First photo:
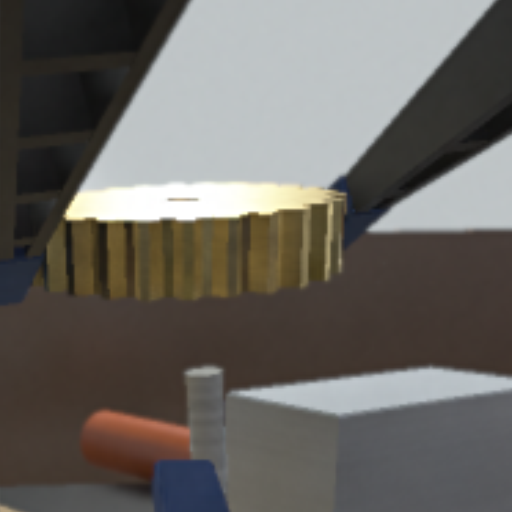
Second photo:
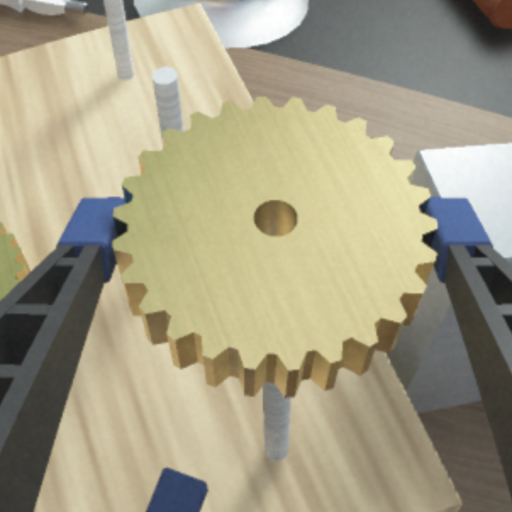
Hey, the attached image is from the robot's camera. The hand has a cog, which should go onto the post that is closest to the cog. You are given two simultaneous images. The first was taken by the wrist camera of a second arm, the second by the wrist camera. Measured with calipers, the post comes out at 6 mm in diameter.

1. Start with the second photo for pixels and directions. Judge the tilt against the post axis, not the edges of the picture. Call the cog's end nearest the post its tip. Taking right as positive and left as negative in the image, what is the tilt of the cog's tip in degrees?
-2°
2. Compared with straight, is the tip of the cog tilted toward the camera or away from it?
The tip is tilted 4° away from the camera.
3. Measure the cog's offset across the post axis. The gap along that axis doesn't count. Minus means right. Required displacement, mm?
-1 mm
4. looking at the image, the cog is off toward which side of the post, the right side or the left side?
the left side
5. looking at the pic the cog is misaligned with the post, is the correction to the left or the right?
to the right
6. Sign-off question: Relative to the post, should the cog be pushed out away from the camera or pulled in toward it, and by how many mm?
In toward the camera, 5 mm
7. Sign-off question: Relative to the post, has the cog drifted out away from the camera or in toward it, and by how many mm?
Out away from the camera, 5 mm
